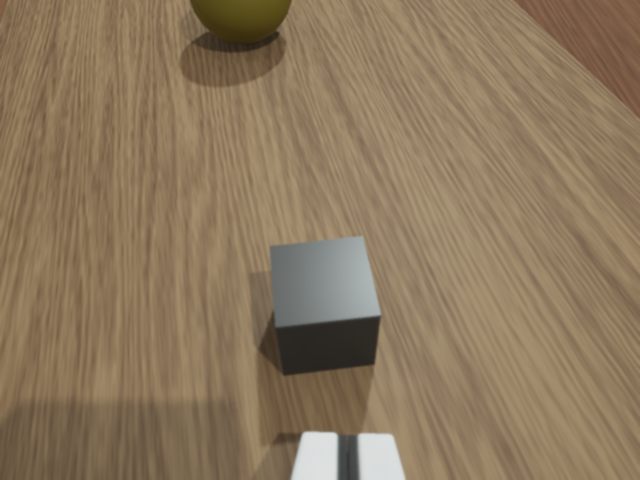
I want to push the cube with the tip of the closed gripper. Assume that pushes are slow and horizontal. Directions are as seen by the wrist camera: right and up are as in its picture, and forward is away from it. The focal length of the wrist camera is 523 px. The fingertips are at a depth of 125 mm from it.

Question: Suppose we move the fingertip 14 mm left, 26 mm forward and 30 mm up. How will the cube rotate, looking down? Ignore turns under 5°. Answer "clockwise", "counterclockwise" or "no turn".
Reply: clockwise
